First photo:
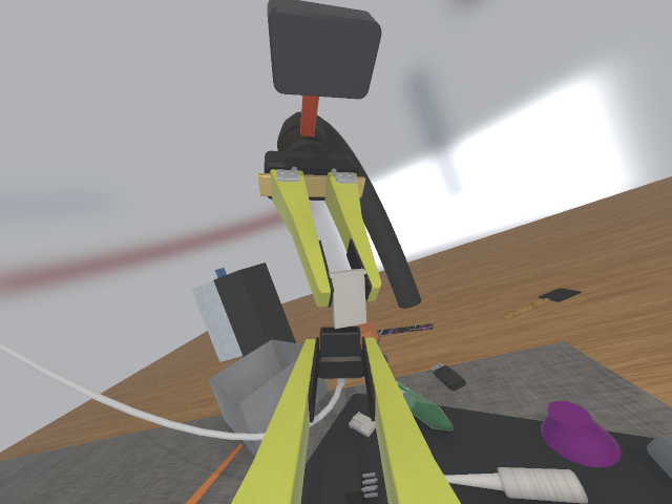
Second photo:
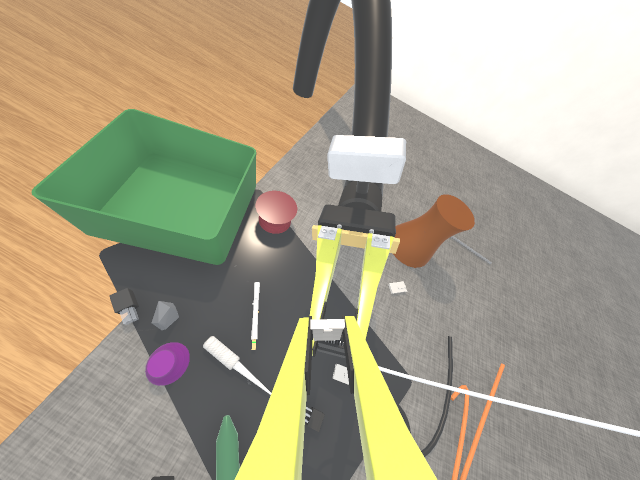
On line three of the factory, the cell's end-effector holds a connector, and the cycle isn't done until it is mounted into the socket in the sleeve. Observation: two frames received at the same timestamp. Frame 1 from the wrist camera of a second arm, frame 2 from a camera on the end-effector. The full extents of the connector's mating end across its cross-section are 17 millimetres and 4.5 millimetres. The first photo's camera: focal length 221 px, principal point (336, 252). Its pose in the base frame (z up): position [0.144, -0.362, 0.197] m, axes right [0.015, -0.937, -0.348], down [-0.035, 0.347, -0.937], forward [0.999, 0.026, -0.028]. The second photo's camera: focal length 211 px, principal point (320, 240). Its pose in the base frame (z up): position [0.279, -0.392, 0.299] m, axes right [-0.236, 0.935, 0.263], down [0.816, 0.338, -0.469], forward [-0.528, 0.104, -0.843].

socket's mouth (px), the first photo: (340, 329)
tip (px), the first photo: (350, 324)
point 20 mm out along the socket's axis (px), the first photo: (339, 292)
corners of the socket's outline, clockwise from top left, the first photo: (323, 328), (356, 327), (357, 331), (322, 332)
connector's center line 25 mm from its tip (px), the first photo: (347, 277)
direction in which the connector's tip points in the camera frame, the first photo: [0.06, 0.99, 0.12]
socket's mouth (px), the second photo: (334, 339)
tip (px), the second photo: (326, 336)
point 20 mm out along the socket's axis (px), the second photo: (334, 331)
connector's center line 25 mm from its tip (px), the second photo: (327, 325)
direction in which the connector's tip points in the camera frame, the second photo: [0.00, 0.61, 0.79]
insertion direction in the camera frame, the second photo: [0.04, 0.61, 0.79]
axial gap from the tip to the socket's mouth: 2.7 mm
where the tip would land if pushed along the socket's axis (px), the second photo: (326, 337)
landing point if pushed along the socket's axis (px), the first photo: (350, 329)

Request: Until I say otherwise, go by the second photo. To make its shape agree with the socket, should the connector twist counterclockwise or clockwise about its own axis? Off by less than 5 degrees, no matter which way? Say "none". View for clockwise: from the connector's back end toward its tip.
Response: clockwise

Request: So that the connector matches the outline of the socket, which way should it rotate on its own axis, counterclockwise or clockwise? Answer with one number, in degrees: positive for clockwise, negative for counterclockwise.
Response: 15

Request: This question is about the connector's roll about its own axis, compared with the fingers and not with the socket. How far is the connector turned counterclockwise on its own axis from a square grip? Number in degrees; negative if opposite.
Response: 0

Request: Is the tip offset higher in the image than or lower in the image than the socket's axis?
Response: higher

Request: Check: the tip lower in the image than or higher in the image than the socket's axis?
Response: higher

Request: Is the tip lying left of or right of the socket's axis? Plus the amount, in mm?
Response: left, 5.1 mm

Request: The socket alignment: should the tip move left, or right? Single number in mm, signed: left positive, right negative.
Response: -5.1

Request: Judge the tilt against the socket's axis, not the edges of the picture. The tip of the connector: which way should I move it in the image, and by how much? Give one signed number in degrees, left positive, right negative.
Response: -2°

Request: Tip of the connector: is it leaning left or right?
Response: Left.

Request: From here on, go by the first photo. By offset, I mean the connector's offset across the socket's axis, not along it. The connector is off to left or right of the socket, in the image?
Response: Right

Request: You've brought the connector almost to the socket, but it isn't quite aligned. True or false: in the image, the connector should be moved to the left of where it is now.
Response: True
